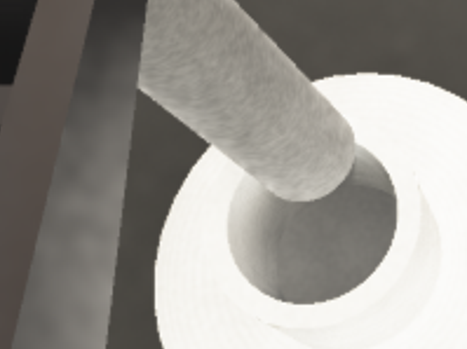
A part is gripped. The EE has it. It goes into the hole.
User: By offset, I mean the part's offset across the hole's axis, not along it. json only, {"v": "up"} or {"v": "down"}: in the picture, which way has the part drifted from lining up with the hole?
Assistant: {"v": "up"}

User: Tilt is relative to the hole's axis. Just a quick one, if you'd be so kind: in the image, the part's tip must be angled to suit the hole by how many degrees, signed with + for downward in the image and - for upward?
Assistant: -4°

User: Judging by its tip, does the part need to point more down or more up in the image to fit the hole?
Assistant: up

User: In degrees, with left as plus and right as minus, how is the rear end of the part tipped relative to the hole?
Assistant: +8°

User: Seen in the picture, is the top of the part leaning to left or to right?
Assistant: left
